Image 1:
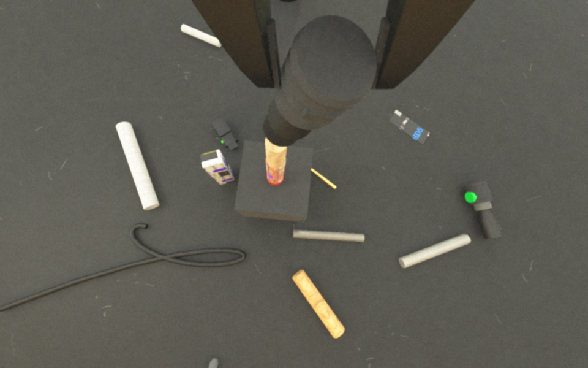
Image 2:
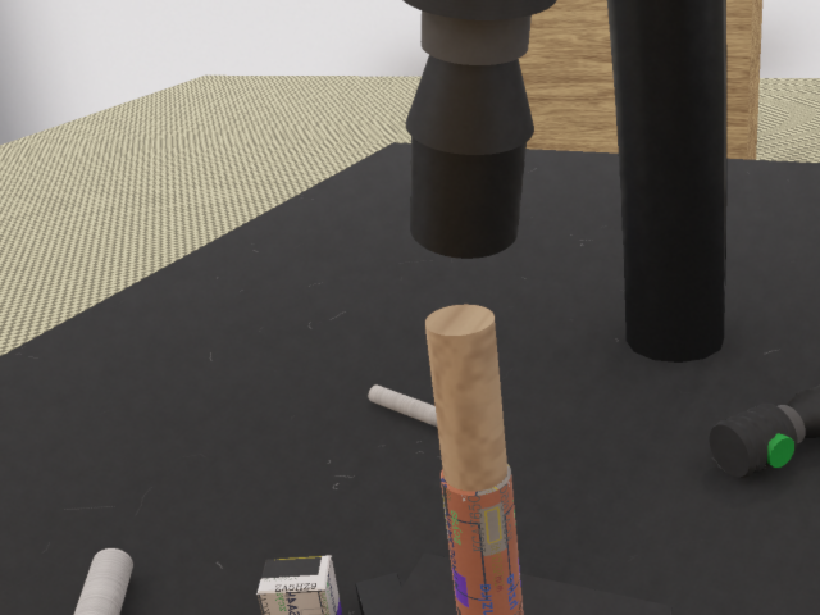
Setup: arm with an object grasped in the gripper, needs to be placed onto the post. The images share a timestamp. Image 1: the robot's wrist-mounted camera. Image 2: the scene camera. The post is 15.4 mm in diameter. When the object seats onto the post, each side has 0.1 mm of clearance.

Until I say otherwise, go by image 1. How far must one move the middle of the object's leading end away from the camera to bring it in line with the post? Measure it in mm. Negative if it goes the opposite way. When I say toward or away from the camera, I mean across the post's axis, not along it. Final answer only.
-0.4

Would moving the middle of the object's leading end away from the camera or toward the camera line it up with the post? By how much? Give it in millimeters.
0.4 mm toward

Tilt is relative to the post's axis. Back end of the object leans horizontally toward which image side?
Right

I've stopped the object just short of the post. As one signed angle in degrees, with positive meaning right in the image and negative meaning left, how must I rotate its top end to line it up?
-11°

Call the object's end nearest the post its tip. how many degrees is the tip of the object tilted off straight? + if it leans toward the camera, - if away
-8°

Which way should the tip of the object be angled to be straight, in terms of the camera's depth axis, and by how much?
Toward the camera, 8°
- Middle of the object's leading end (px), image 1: x=281, y=128
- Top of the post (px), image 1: x=276, y=141
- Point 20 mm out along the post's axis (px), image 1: x=276, y=129
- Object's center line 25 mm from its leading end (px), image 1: x=292, y=115
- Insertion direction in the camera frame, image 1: [-0.08, 0.21, 0.98]
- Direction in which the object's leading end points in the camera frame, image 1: [-0.26, 0.06, 0.96]
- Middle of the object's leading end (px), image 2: x=463, y=229
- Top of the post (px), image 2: x=459, y=319
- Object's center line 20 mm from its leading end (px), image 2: x=468, y=143
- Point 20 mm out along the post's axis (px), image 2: x=450, y=235
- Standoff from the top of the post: 21.4 mm
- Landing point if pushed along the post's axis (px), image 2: x=472, y=319
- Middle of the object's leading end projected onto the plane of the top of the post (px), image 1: x=280, y=141

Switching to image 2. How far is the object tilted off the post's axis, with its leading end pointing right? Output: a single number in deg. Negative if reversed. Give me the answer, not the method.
-8

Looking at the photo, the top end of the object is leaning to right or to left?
right

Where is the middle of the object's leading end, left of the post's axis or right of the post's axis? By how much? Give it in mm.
2.9 mm right
